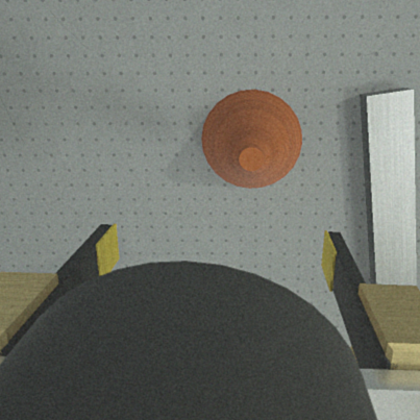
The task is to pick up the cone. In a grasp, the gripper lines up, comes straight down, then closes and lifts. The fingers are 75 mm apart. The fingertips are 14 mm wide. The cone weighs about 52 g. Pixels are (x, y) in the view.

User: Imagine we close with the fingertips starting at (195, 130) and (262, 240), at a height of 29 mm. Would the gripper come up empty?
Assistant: Yes.
